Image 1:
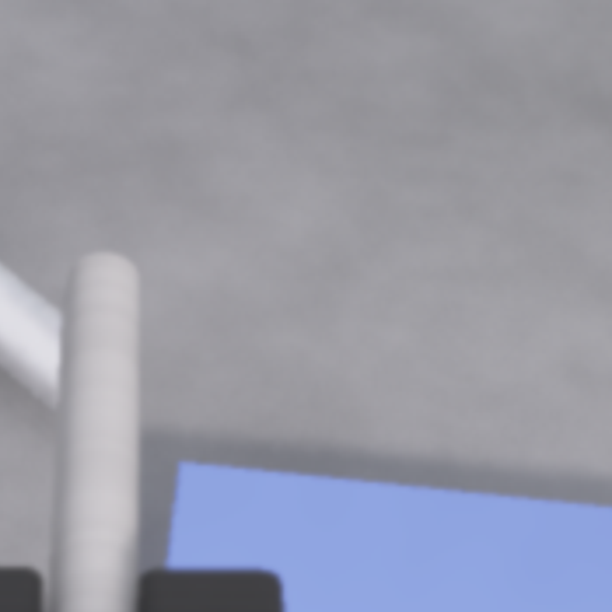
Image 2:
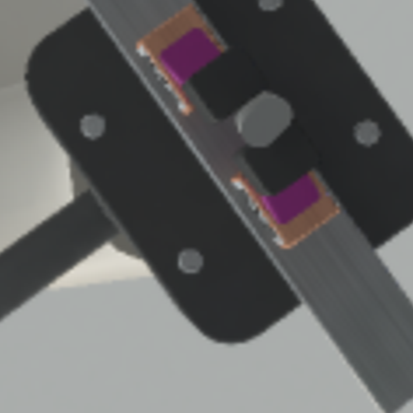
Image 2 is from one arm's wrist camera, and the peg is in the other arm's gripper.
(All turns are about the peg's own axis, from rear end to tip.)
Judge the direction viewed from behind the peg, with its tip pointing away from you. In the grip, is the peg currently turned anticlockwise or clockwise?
clockwise

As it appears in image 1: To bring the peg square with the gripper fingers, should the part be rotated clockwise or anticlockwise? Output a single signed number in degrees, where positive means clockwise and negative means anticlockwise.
-10.3

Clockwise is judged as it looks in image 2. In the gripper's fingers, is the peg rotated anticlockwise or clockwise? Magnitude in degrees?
10.3 degrees anticlockwise

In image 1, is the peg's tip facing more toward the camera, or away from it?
away
